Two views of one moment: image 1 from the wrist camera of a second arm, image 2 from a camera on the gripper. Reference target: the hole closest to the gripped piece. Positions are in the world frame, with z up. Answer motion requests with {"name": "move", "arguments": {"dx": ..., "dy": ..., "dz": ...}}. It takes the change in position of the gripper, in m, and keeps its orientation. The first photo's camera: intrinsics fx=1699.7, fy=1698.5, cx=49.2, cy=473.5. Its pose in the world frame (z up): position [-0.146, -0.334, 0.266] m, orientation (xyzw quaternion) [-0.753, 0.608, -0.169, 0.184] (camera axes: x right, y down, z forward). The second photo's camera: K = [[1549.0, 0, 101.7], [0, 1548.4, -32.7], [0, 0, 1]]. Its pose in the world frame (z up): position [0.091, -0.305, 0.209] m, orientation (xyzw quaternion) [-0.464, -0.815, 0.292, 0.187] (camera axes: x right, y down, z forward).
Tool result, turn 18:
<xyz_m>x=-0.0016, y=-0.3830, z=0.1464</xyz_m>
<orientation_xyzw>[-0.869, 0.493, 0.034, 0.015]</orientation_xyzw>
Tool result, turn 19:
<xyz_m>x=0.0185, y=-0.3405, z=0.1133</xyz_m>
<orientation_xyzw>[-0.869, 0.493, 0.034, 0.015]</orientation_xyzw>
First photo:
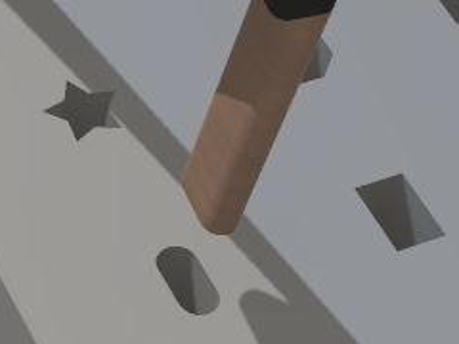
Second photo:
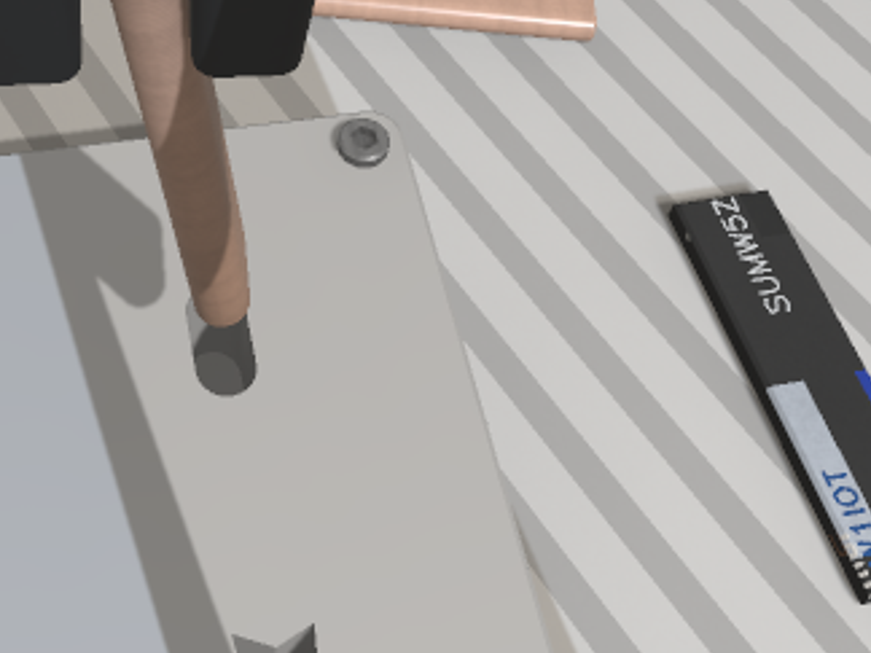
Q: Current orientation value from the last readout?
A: [-0.869, 0.493, 0.034, 0.015]
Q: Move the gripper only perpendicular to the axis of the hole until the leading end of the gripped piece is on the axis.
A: {"name": "move", "arguments": {"dx": -0.0010, "dy": -0.0001, "dz": 0.0000}}
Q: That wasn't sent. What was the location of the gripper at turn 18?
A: x=-0.0016, y=-0.3830, z=0.1464
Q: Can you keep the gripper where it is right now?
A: {"name": "move", "arguments": {"dx": 0.0000, "dy": 0.0000, "dz": 0.0000}}
